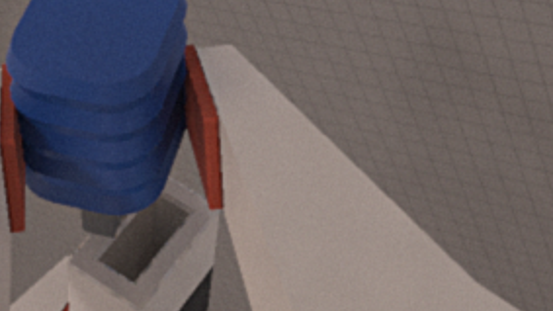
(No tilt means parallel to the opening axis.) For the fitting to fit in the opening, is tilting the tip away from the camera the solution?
Yes
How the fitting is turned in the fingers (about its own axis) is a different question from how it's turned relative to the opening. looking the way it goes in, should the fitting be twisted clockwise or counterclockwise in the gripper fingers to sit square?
counterclockwise
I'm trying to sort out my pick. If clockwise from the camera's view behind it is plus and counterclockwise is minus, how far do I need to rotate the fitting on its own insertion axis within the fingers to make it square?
-23°
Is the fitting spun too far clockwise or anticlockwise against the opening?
anticlockwise
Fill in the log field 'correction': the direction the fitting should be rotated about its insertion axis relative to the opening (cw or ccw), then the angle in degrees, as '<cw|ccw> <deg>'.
cw 19
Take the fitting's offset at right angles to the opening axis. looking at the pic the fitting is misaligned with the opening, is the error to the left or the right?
to the left
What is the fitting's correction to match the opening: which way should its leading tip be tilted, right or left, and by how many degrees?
Left, 3 degrees
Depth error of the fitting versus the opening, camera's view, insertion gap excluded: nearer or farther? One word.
farther
